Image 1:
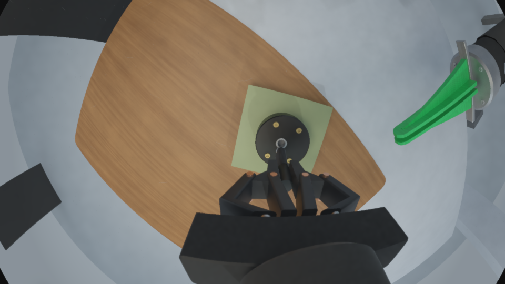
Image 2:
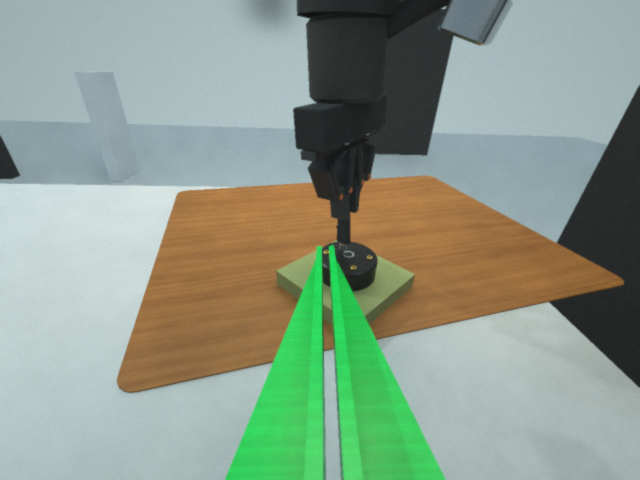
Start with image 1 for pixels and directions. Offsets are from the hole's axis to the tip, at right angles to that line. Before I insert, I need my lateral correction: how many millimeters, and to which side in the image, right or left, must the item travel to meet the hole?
3.5 mm, right
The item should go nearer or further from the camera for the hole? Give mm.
Nearer, 5.8 mm.
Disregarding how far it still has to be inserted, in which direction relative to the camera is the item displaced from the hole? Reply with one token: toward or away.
away
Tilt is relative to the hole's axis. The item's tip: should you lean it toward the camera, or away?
away
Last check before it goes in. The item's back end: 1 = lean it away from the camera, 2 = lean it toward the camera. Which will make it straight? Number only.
2
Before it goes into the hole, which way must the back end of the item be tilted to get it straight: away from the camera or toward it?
The back end must be tilted 4° toward the camera.
